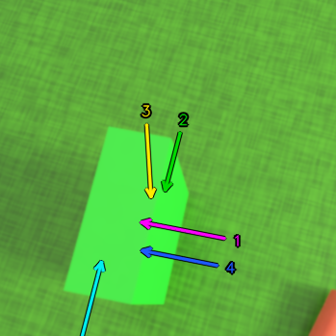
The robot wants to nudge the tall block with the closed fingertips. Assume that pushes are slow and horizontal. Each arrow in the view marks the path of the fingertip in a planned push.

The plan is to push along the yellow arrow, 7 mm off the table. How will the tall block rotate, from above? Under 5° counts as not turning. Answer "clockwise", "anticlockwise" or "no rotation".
no rotation

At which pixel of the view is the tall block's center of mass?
(140, 230)
